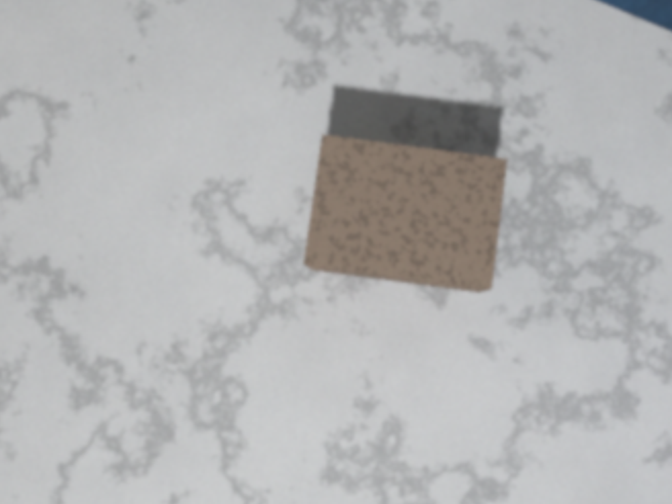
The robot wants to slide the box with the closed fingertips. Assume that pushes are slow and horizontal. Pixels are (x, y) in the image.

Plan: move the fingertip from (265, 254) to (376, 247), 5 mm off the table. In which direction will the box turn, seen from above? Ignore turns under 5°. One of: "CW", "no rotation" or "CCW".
CCW
